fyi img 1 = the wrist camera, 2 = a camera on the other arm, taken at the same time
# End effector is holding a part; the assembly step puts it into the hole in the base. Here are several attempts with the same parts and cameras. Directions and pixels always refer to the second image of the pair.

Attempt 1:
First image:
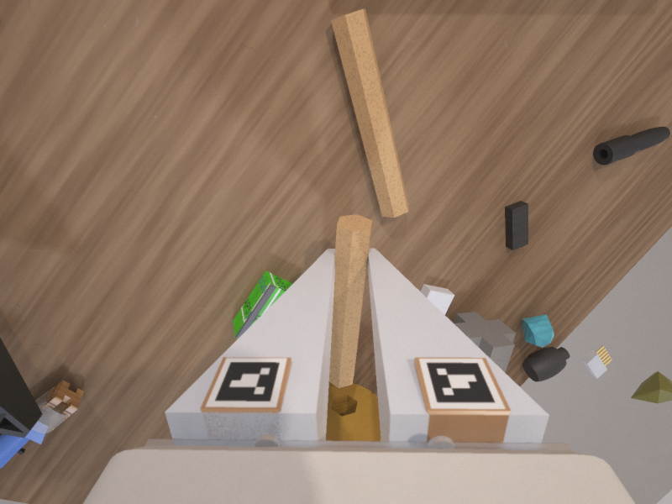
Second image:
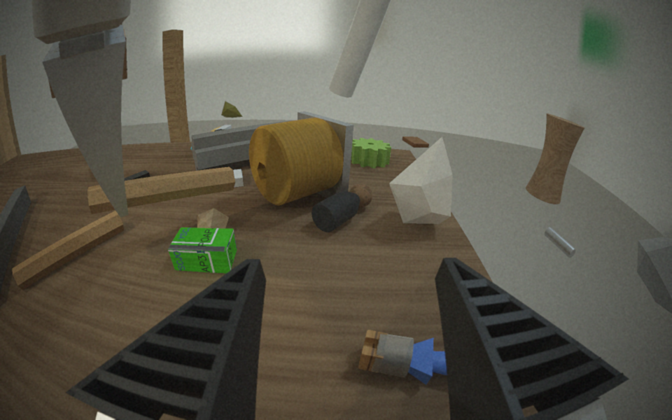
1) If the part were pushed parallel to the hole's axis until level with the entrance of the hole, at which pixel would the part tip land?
(264, 169)

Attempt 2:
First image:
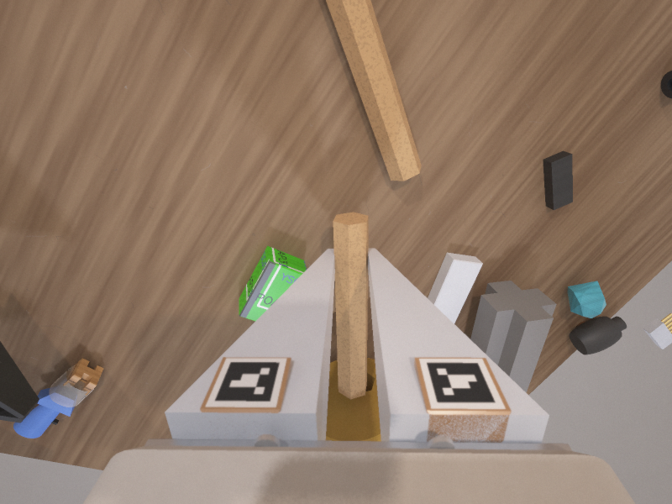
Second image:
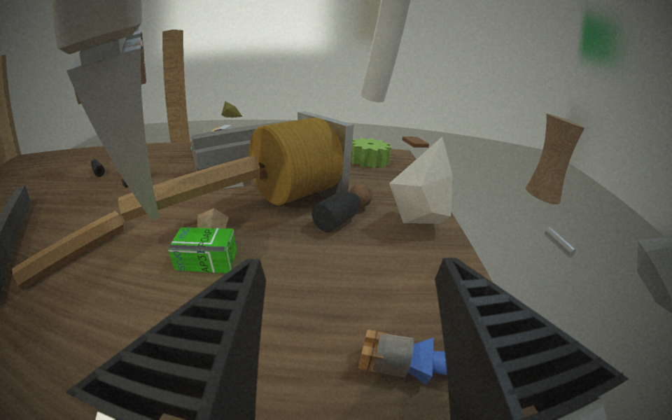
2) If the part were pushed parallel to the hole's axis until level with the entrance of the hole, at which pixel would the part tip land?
(266, 163)

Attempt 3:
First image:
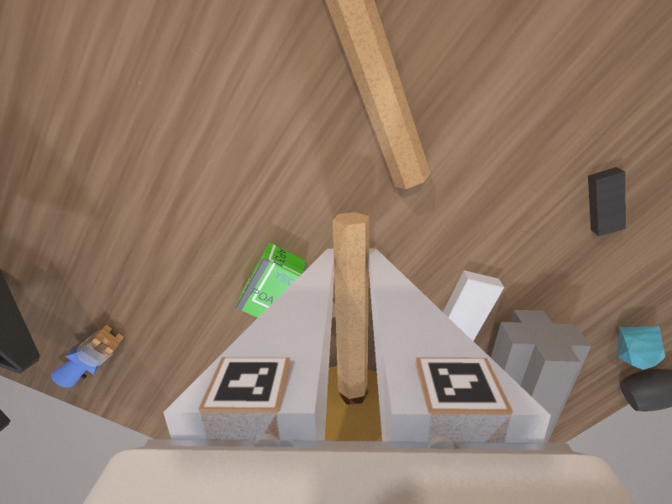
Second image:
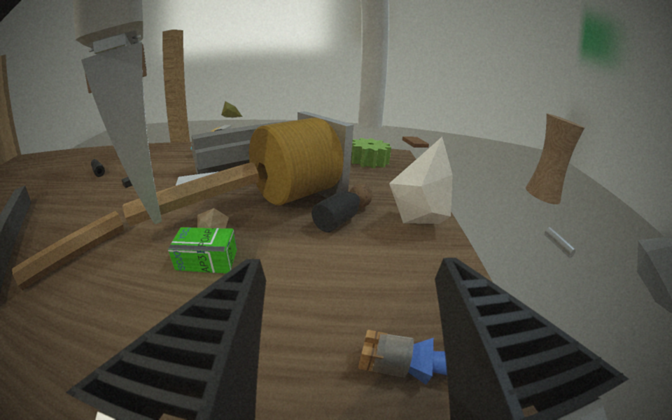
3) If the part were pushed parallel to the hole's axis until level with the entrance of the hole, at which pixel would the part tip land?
(262, 170)

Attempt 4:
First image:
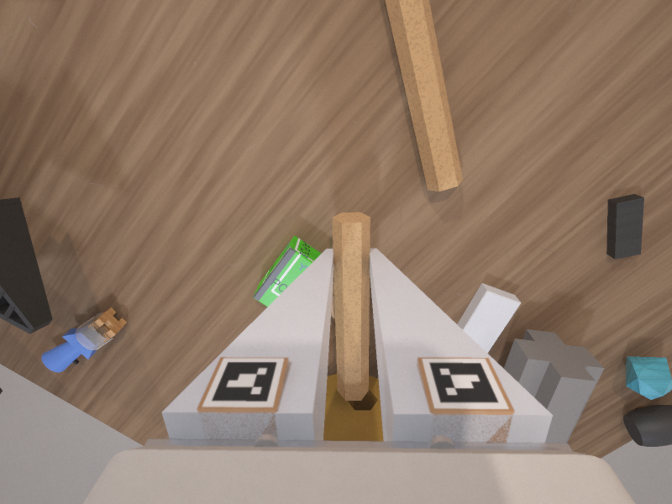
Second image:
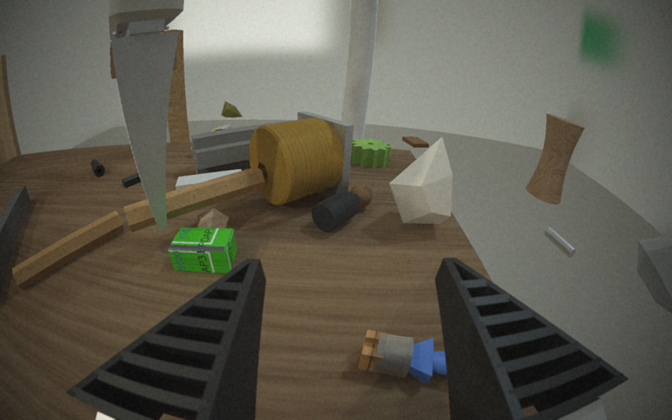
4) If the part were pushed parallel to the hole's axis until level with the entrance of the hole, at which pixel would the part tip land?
(265, 176)

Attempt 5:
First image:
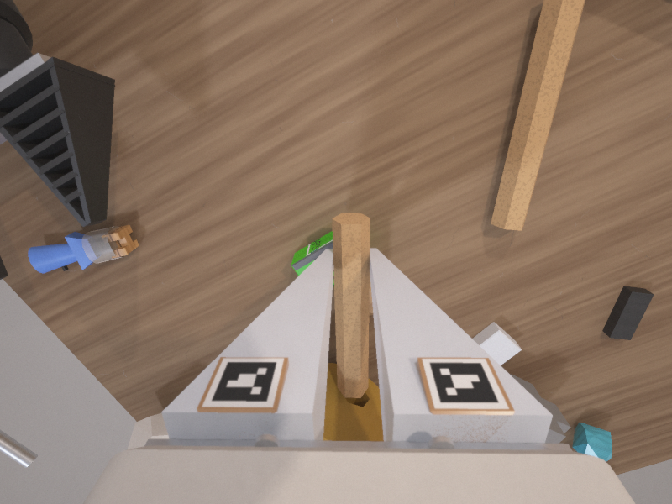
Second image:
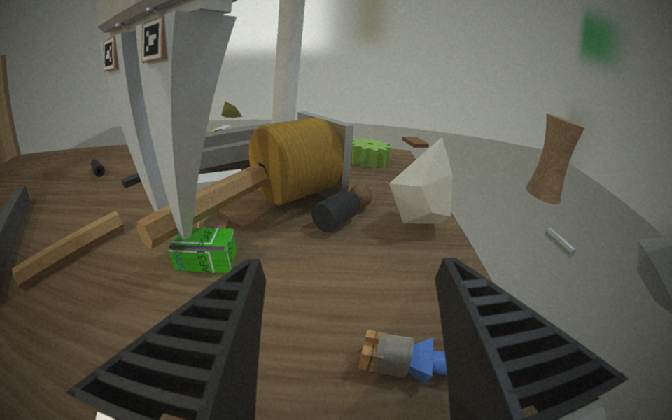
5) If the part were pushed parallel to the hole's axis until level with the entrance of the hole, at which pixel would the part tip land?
(264, 173)
